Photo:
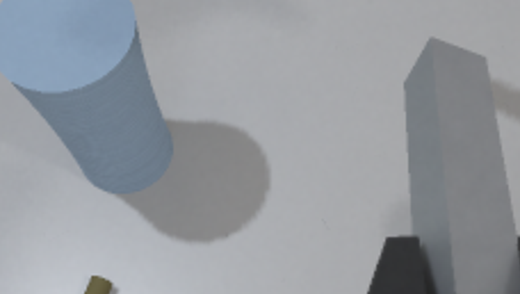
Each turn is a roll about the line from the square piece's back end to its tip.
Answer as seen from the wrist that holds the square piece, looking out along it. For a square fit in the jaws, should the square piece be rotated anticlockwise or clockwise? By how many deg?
23.5° anticlockwise
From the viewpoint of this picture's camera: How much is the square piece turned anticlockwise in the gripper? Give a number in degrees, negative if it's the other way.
-23.5
